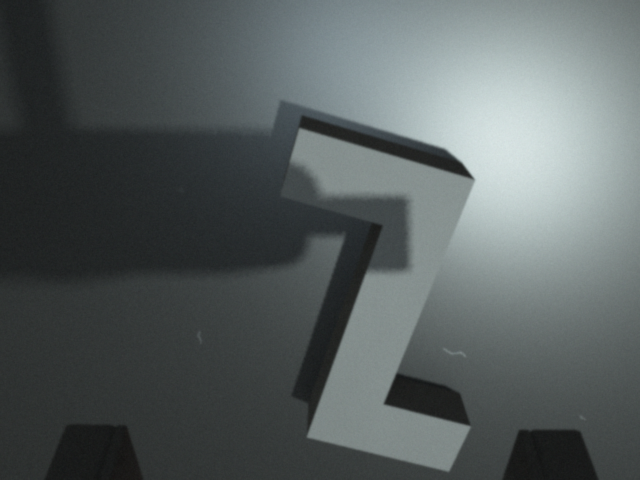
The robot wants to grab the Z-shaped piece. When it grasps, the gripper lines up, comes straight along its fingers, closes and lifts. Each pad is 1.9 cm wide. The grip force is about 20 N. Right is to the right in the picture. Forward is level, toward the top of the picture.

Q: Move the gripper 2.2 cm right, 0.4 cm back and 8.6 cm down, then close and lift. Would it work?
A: Yes

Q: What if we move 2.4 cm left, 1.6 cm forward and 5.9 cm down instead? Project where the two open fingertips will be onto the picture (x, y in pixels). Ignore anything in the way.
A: (105, 258) and (371, 260)

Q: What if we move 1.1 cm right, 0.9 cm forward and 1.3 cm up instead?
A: (171, 465) and (598, 470)
